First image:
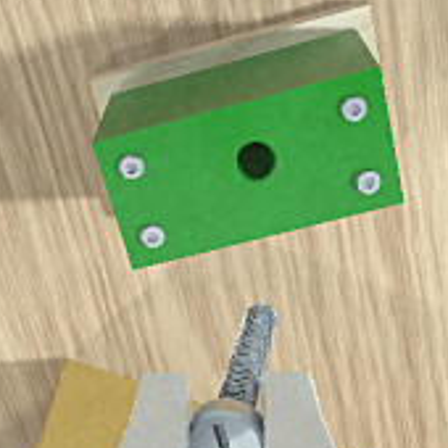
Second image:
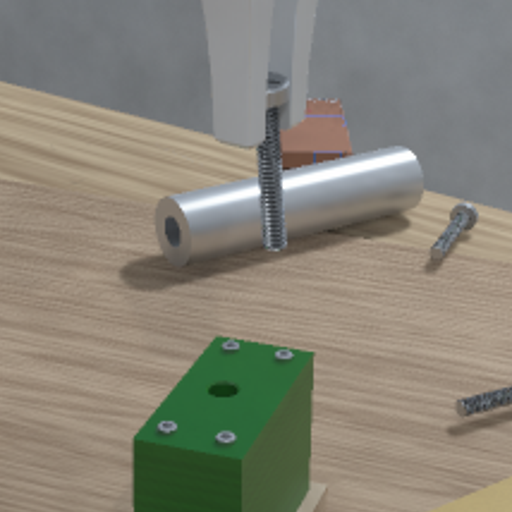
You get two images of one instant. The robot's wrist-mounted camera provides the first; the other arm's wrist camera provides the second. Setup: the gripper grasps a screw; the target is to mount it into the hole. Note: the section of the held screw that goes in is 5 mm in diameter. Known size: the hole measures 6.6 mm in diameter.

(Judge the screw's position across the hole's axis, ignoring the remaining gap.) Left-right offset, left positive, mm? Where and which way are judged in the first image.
1.4 mm
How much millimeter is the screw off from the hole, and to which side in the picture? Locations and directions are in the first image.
1.4 mm to the left
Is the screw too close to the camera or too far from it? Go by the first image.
Too far
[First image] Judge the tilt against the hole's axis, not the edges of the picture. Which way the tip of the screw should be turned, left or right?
It should be turned to the left.
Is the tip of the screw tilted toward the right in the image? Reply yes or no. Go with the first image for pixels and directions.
yes
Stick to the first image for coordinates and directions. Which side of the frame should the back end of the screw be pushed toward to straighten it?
Right
